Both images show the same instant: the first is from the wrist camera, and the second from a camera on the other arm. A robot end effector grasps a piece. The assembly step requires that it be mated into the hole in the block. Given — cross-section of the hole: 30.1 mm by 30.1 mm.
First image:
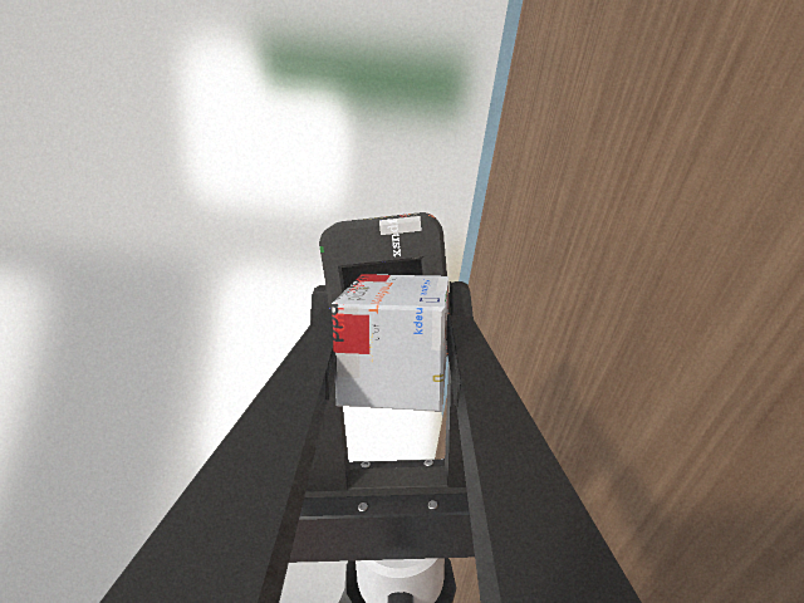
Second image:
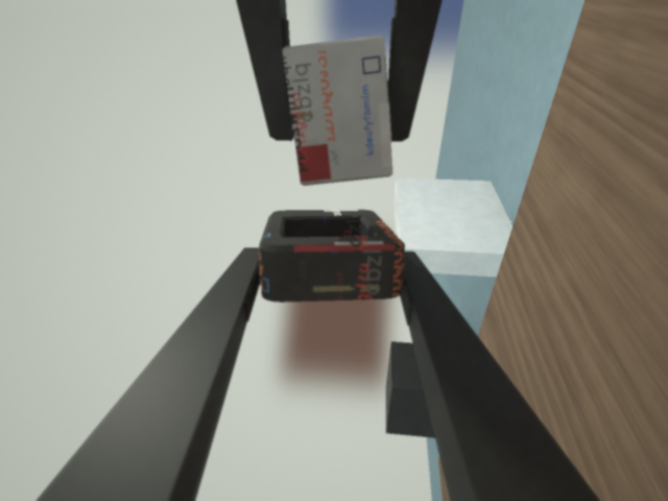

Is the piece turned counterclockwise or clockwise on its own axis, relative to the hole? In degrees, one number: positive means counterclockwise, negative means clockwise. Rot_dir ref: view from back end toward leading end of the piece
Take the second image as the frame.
-6

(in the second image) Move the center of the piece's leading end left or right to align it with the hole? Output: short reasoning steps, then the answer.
Leading end at (346, 176), hole at (325, 225)
Gap along the axis ≈ 17.4 mm
Pushed straight in, it lands at (345, 225)
Its miss has a component of 19.9 px right
Scale that way ≈ 2.76 px/mm
Offset = 19.9 / 2.76 = 7.2 mm
Final answer: Left

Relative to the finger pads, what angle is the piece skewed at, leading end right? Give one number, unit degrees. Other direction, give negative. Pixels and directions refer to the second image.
7

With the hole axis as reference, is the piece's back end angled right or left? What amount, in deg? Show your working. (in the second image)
Leading end at (346, 176)
30 mm back along its center line: (337, 84)
If it were straight, that would be at (347, 83)
The difference has a component of 10.5 px left
At about 3.07 px/mm, that's 10.5 / 3.07 = 3.4 mm
Its back end leans asin(3.4 / 30) = 7° that way, so its leading end points right
Final answer: Left, 7°

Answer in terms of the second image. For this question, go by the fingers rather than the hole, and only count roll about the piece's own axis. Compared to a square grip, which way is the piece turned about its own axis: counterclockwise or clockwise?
Counterclockwise

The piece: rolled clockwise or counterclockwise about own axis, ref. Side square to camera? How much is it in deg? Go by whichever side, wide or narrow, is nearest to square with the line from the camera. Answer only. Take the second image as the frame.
0°
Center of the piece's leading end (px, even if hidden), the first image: (405, 316)
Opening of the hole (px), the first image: (385, 302)
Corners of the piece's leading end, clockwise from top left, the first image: (365, 276), (445, 278), (444, 355), (366, 351)
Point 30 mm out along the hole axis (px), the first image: (382, 327)
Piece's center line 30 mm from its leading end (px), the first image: (392, 346)
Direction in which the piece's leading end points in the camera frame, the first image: [0.12, -0.26, 0.96]
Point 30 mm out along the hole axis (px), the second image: (325, 139)
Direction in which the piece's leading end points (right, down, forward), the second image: [0.11, 0.95, 0.29]
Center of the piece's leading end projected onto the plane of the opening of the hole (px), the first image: (404, 302)
